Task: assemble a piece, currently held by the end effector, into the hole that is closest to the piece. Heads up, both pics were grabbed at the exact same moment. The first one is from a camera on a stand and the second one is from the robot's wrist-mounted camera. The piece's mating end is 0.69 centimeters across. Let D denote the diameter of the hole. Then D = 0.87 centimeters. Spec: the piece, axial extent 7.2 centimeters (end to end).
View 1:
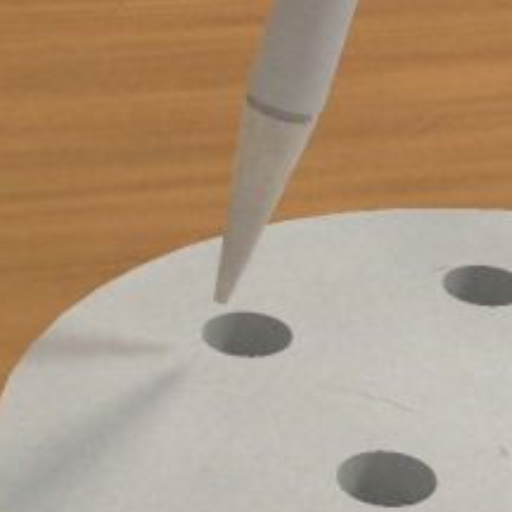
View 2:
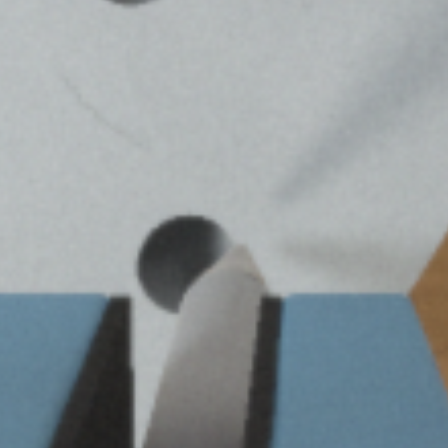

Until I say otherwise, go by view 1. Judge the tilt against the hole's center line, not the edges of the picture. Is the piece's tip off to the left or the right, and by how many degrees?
The left, 13°
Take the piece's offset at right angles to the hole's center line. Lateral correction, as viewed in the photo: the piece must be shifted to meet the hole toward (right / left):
Right
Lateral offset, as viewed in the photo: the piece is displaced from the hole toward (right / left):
Left
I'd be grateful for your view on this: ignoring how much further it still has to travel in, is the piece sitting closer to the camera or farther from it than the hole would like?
closer
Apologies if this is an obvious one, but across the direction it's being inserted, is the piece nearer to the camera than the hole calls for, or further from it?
nearer
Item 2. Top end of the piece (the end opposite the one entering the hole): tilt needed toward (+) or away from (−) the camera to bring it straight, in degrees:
4°
